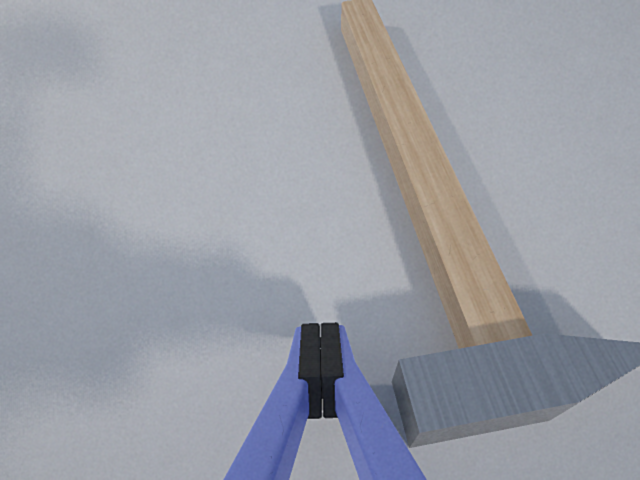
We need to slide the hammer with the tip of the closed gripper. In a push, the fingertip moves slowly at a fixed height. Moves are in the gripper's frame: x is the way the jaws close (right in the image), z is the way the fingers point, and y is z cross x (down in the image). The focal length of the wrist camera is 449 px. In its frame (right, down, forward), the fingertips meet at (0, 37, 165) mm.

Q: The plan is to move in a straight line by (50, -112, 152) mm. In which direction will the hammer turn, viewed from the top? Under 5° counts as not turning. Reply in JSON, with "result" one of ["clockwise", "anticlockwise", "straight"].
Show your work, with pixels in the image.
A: The push goes from (320, 341) to (393, 45).
In the image, it goes mostly up.
The center of mass is at (485, 331). Projected to the push's height, it's at (488, 327).
The push's line passes left of the center of mass.
Pushing up, left of the center of mass, turns it clockwise.
Answer: {"result": "clockwise"}

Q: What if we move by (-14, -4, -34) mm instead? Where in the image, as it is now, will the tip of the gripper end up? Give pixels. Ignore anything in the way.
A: (273, 392)
